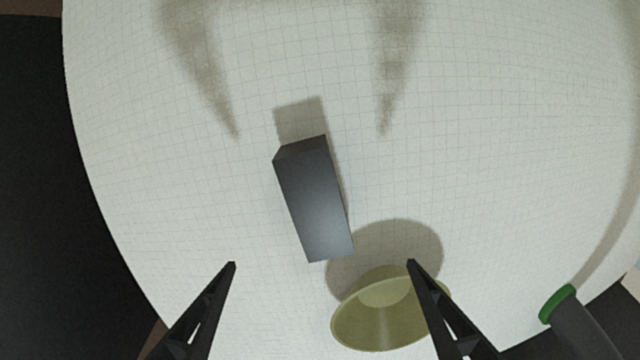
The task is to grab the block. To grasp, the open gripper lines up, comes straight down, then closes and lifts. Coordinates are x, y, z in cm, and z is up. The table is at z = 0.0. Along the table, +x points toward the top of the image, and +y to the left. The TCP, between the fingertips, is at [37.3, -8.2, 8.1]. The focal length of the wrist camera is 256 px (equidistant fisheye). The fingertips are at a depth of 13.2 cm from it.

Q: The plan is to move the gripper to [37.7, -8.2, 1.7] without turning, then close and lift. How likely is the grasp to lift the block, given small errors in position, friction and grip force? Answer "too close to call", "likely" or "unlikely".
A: likely
